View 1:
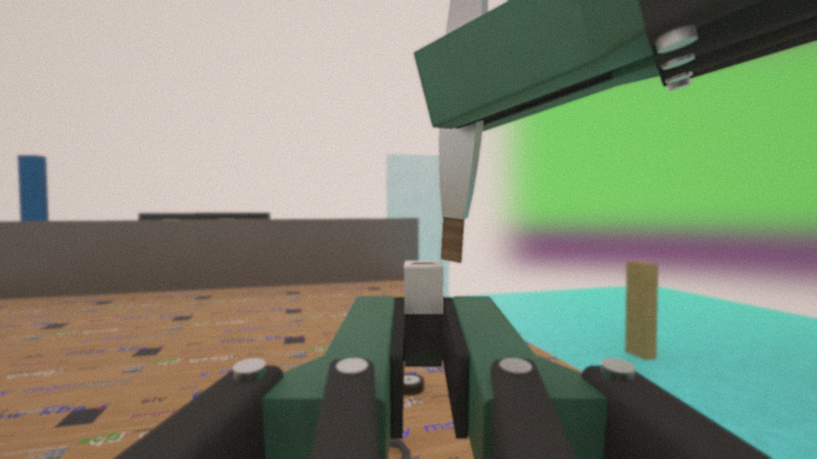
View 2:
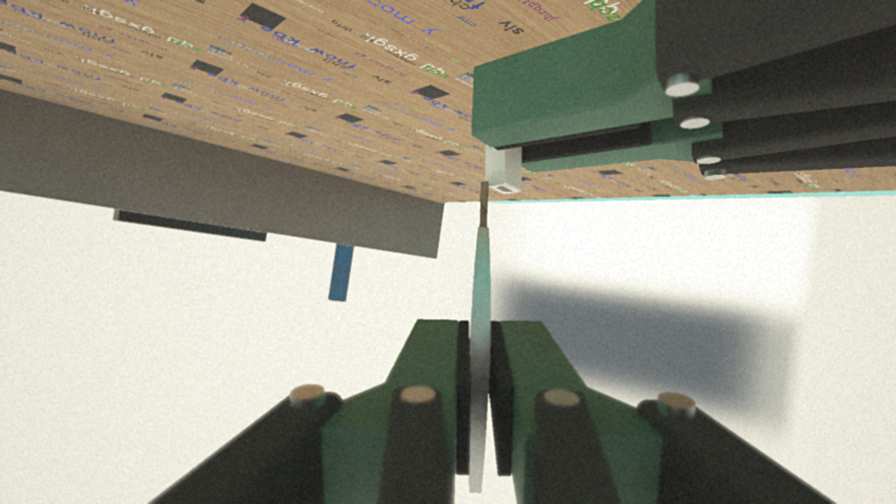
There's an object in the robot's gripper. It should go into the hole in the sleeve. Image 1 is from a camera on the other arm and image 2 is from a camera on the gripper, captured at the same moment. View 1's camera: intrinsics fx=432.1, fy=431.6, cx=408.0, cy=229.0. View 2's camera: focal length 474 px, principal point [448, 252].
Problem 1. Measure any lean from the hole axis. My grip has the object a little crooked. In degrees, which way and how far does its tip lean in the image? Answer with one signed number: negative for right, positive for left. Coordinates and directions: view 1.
2°
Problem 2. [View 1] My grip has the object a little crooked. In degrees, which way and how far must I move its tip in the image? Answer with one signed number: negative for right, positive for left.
-2°
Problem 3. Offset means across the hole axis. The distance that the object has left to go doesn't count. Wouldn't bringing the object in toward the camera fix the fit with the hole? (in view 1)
Yes
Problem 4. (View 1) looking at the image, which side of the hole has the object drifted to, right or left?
right
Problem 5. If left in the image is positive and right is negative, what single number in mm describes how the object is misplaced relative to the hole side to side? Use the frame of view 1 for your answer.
-6.9 mm
